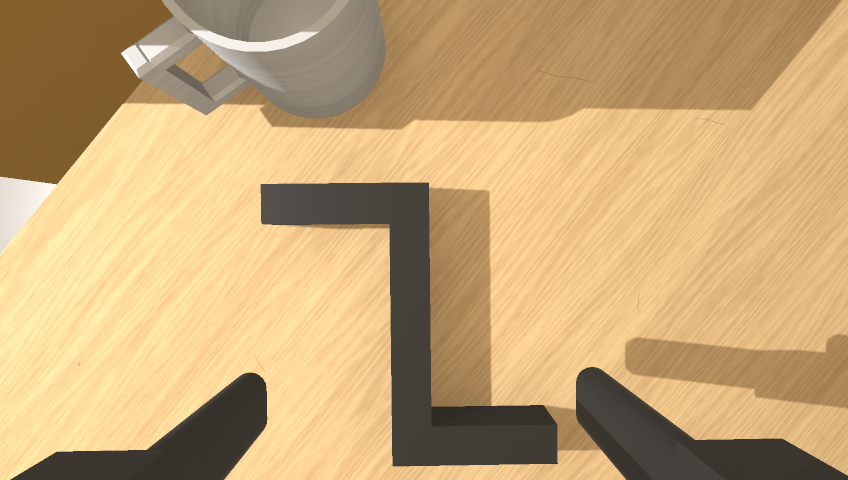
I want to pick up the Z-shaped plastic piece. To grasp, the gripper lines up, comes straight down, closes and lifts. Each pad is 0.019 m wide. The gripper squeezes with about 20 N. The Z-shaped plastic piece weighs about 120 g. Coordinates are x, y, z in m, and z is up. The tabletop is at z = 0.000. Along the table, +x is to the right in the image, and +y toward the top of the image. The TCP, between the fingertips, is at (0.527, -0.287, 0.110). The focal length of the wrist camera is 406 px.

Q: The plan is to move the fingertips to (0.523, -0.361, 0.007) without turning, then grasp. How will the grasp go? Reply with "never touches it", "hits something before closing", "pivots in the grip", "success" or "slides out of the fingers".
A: hits something before closing

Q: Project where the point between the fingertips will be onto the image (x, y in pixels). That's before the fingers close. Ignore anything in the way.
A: (413, 455)

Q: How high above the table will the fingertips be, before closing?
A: 0.007 m

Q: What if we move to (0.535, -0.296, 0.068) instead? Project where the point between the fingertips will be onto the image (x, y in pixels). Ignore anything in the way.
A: (440, 378)
